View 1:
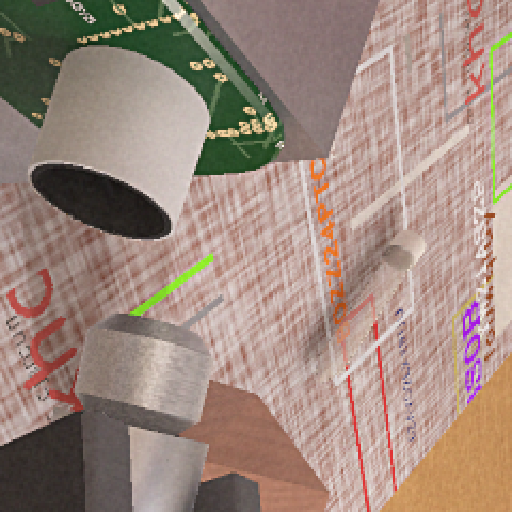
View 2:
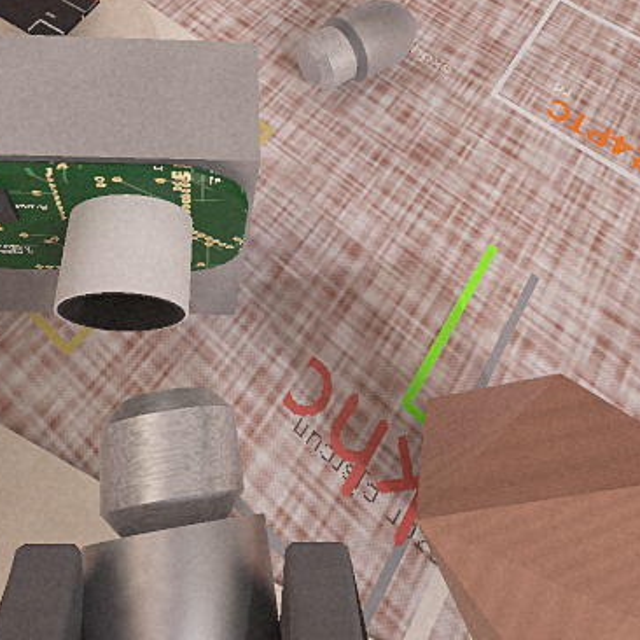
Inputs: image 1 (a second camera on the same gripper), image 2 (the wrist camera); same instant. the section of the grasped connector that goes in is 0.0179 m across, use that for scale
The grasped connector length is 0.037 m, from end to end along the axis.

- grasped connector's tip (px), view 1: [155, 325]
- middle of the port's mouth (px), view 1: [101, 204]
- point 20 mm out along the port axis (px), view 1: [56, 344]
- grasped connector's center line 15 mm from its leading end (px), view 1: [130, 432]
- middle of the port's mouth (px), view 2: [121, 313]
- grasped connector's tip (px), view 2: [166, 398]
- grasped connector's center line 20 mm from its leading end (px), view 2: [179, 596]
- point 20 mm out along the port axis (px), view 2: [104, 466]
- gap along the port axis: 13.3 mm
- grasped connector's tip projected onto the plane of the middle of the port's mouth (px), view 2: [173, 295]
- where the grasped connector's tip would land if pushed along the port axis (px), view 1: [185, 233]
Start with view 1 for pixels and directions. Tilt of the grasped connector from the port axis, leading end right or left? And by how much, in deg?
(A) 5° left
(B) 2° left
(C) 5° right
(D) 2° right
A
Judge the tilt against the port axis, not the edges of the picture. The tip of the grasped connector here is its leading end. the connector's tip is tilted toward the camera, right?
yes
